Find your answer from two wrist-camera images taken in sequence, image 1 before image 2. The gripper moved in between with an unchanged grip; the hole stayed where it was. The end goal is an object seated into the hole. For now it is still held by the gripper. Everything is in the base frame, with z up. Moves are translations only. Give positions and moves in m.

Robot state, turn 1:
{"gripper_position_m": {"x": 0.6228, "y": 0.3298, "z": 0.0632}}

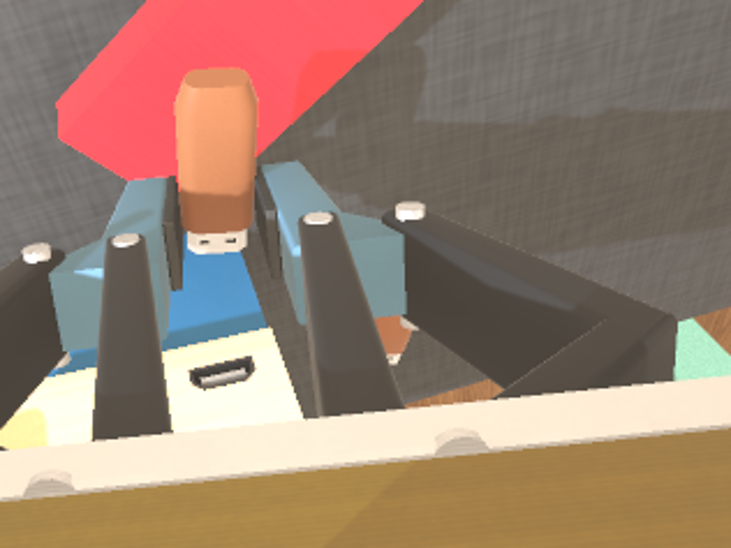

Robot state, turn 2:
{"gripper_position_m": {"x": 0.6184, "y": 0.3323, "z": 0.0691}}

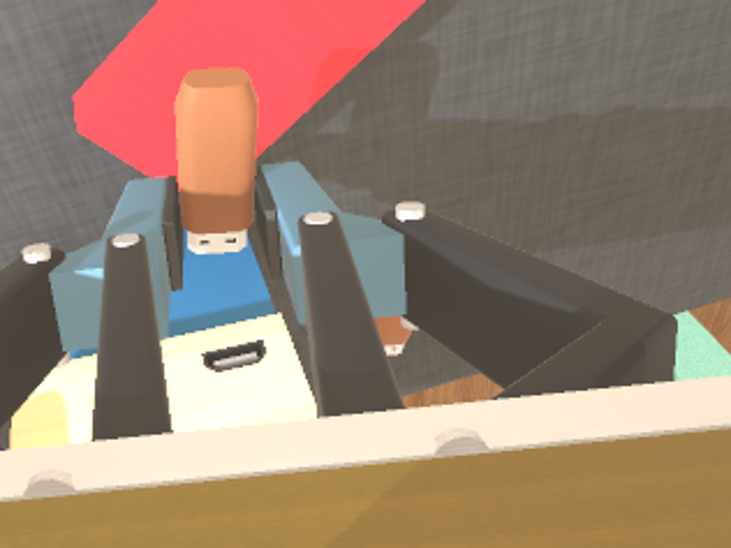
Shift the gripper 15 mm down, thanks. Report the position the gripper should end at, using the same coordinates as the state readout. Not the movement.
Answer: {"x": 0.6184, "y": 0.3323, "z": 0.0541}
